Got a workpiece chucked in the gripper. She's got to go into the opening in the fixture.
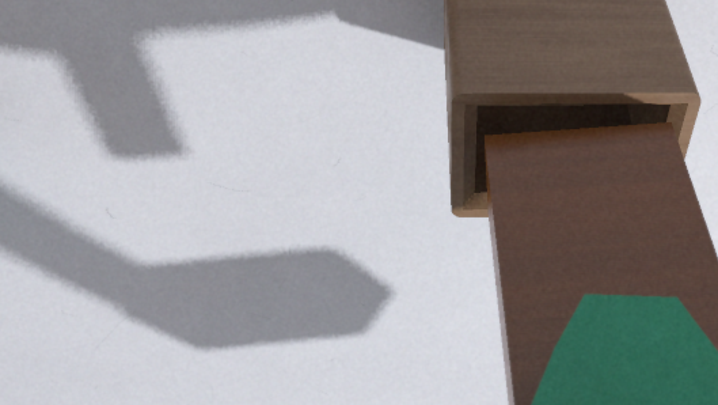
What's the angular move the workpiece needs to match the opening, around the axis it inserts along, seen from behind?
3.8 degrees clockwise
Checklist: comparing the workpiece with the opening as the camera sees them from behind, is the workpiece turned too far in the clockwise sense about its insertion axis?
No
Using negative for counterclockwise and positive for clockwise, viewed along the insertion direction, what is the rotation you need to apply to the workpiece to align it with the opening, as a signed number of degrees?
+3.8°
